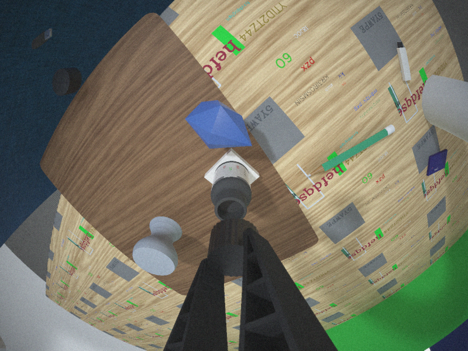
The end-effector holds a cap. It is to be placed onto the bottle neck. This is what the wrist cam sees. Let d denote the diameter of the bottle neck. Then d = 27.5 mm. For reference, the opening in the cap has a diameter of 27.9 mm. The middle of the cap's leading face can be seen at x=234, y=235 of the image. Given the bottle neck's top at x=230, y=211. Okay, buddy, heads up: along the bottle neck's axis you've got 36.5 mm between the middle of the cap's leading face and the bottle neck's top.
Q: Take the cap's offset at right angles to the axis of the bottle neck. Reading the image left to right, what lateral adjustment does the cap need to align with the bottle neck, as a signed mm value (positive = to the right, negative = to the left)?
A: -3.5 mm

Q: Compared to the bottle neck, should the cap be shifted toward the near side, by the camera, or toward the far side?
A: Toward the far side, 7.0 mm.
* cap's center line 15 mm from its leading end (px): x=234, y=252
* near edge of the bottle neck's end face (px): x=230, y=198
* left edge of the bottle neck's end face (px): x=214, y=210
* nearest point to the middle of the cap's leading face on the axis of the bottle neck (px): x=229, y=242
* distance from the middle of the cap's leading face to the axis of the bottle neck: 7.8 mm
